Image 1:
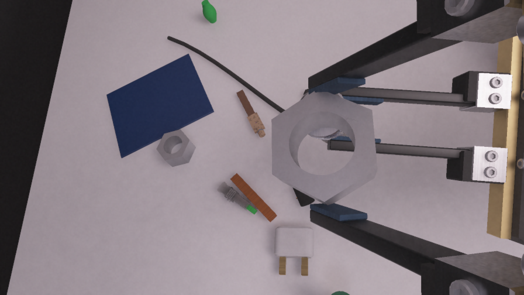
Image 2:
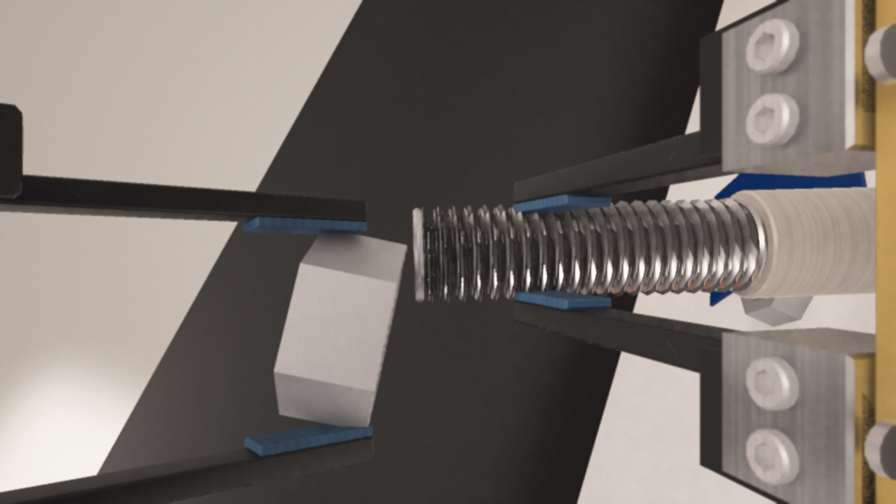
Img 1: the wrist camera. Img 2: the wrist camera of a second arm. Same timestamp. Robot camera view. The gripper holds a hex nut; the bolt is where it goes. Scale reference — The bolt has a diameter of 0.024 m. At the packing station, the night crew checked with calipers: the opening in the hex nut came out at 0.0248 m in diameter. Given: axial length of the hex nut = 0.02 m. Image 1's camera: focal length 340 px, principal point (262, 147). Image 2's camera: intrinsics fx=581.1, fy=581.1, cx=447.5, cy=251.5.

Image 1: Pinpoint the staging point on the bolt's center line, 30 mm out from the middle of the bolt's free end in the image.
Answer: (312, 104)
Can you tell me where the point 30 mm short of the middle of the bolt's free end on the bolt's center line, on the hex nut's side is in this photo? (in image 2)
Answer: (289, 259)
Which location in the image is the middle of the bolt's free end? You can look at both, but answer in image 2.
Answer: (414, 255)
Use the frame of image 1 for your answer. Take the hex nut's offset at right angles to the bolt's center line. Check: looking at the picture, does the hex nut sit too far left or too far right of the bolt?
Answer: Too far right
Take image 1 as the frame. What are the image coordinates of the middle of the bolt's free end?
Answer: (321, 112)
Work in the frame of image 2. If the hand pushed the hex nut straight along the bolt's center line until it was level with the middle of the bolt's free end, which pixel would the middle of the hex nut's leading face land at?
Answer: (417, 335)
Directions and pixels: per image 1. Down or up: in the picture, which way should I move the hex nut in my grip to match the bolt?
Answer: up
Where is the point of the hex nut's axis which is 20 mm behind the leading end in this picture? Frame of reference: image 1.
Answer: (321, 142)
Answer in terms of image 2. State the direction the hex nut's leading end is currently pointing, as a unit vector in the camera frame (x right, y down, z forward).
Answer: [0.98, 0.21, 0.06]
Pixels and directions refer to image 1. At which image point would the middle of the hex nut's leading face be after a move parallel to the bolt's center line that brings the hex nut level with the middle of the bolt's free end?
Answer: (327, 154)
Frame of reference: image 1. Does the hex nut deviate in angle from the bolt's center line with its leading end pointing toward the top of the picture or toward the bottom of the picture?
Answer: down
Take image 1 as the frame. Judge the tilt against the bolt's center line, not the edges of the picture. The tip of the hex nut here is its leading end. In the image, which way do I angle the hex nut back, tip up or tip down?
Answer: Tip up
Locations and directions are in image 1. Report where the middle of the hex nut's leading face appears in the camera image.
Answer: (325, 154)
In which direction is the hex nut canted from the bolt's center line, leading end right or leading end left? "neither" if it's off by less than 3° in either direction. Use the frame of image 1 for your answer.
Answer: neither
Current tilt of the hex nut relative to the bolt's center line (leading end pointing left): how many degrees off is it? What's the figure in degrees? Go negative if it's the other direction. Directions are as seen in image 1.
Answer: 0
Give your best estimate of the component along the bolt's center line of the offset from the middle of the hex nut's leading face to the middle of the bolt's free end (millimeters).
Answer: 6.9 mm
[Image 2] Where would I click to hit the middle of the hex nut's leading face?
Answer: (387, 336)
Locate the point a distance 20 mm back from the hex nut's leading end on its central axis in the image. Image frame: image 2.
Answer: (304, 319)
